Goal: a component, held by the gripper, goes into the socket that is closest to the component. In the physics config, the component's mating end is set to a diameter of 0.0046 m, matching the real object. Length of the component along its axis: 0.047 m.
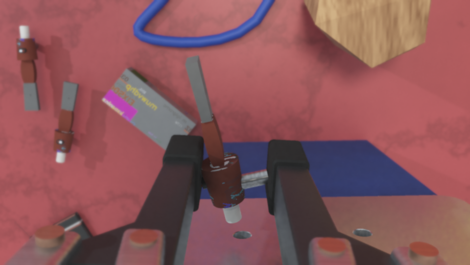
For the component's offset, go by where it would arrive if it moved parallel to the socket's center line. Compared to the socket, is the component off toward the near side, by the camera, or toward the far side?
Toward the near side, 2.1 mm.

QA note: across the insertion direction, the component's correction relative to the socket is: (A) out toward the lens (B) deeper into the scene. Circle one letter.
B

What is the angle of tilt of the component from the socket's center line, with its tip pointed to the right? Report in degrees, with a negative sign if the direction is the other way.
12

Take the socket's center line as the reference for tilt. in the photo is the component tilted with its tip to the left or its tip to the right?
right

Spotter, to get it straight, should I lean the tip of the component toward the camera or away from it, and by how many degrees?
Toward the camera, 10°

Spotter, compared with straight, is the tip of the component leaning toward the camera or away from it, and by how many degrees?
Away from the camera, 10°
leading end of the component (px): (234, 218)
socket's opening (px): (242, 234)
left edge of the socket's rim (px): (233, 235)
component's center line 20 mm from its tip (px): (217, 155)
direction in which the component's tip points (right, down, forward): [0.22, 0.91, 0.36]
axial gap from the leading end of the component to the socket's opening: 5.8 mm
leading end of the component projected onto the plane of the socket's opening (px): (234, 238)
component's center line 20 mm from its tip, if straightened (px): (232, 149)
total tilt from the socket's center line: 15°
